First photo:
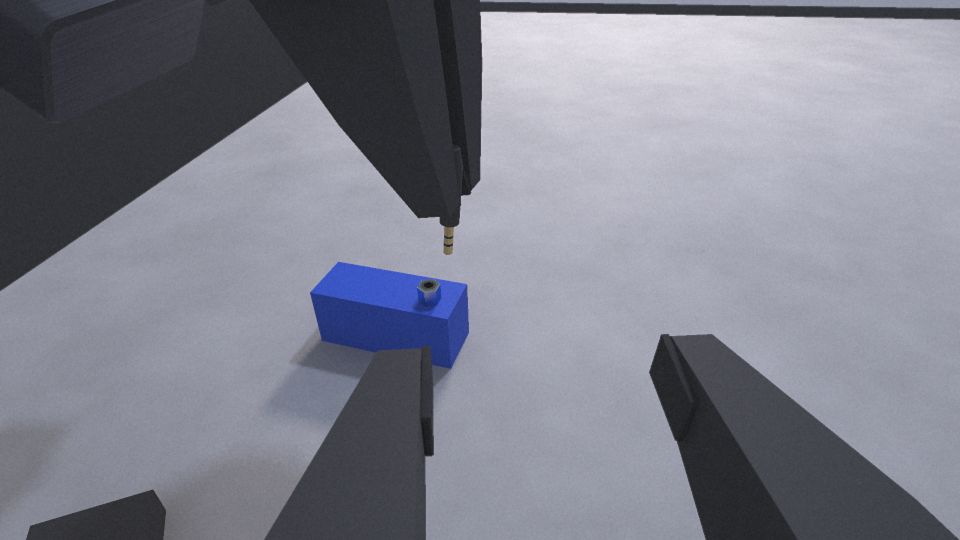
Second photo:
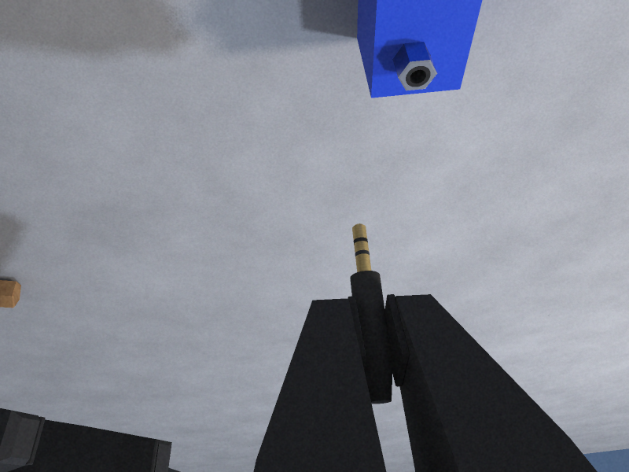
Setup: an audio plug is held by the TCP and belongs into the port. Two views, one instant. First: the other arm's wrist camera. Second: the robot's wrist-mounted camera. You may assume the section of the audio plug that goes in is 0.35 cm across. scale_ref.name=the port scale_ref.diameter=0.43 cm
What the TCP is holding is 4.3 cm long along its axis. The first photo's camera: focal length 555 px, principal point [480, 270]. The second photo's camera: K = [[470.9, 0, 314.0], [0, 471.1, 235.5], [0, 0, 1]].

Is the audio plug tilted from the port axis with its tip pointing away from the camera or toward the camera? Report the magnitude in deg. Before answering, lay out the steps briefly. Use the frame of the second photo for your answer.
Tip at [358, 225]
30 mm back along its center line: [373, 342]
If it were straight, that would be at [377, 337]
The difference has a component of 5.2 px away from the camera
At about 1.77 px/mm, that's 5.2 / 1.77 = 2.9 mm
Its tail end leans asin(2.9 / 30) = 6° that way, so its tip points toward the camera
So: 6° toward
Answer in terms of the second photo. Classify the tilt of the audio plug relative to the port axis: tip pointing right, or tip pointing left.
right
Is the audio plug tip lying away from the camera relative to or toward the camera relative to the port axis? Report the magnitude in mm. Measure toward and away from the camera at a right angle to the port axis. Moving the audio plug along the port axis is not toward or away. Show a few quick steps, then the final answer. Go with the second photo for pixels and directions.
The second photo: tip at [358, 225], port at [418, 76]
The first photo: tip at [447, 253], port at [428, 285]
Let g be the gap along the axis, d the offset away from the second photo's camera, and s the offset to the right in the second photo
s ≈ -23.6 mm
In the second photo it looks 28.5 mm out along the axis: 0.65 g + 0.76 d + 0.1 s = 28.5
In the first photo it looks 11.2 mm out along the axis: 0.8 g - 0.11 d + 0.58 s = 11.2
Solving: g = 32.8 mm, d = 12.5 mm
So: 12.5 mm away
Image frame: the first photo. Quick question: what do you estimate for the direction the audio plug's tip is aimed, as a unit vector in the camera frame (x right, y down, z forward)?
[-0.08, 0.78, 0.62]
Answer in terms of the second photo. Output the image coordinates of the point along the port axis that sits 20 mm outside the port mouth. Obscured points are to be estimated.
[435, 129]
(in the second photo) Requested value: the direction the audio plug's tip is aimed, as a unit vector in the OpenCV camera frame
[-0.06, -0.88, 0.47]
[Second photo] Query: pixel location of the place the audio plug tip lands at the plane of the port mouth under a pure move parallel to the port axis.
[343, 135]
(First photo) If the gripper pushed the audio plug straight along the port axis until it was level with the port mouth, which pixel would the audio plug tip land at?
[452, 320]
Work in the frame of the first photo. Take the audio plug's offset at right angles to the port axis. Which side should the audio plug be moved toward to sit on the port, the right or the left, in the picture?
left
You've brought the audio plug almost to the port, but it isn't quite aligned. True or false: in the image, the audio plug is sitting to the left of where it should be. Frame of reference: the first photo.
False
